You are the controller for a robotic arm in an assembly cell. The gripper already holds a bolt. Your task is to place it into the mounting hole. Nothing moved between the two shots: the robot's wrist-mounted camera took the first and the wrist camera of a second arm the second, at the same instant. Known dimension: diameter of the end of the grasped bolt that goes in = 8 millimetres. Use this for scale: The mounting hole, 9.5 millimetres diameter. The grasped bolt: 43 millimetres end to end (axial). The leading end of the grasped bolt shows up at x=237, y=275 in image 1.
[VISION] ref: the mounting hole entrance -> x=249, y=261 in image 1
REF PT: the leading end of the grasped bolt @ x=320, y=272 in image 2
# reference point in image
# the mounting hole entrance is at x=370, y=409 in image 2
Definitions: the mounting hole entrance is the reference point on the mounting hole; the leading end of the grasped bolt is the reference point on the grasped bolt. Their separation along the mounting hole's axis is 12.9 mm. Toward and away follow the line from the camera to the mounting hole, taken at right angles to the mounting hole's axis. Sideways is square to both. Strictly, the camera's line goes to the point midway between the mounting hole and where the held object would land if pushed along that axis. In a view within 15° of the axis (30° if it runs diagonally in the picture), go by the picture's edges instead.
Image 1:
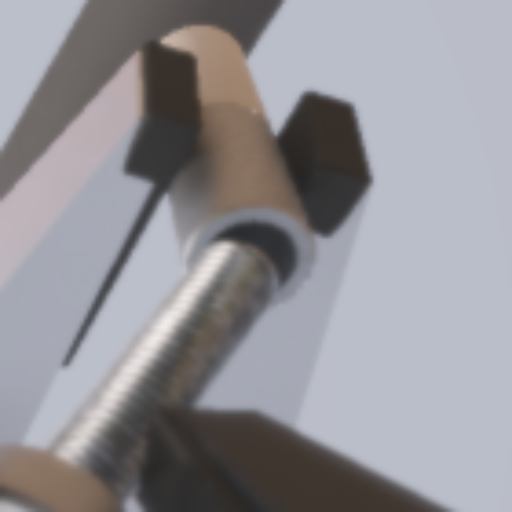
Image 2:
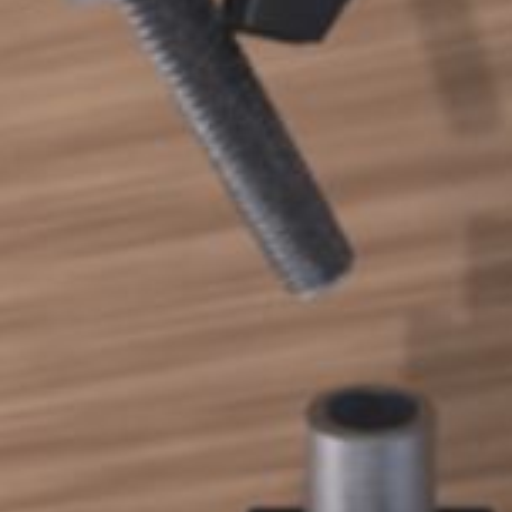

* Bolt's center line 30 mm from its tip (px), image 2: x=180, y=25
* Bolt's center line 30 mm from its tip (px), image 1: x=91, y=465
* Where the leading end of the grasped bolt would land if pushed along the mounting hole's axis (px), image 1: x=220, y=215
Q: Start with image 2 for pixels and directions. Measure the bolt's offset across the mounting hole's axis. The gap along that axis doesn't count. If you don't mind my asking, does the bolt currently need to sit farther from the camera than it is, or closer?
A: closer
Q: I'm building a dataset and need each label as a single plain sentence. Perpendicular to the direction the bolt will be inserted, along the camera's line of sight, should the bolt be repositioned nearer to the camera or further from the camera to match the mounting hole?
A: It should be repositioned nearer to the camera.
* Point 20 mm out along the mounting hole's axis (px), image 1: x=279, y=364
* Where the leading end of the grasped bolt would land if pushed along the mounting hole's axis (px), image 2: x=321, y=392
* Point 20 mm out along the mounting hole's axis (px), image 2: x=370, y=215
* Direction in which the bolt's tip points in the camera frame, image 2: [0.40, 0.80, 0.44]
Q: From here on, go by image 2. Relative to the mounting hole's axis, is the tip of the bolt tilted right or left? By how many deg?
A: Right, 24°
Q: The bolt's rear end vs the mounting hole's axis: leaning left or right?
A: Left
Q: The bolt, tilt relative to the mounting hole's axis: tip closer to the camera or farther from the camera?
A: Farther
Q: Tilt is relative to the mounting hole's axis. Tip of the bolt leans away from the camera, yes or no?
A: Yes
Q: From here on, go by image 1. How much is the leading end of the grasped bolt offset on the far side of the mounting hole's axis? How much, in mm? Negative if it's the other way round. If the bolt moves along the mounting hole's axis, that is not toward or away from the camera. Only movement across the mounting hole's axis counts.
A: -6
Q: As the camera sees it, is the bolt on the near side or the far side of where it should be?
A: the near side
